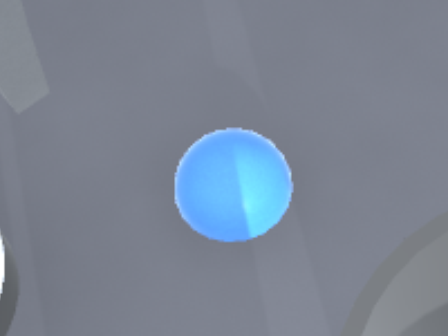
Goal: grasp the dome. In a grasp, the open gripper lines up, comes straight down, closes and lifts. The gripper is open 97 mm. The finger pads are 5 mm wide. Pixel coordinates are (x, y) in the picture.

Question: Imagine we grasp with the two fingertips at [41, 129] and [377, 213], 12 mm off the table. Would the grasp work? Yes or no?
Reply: No
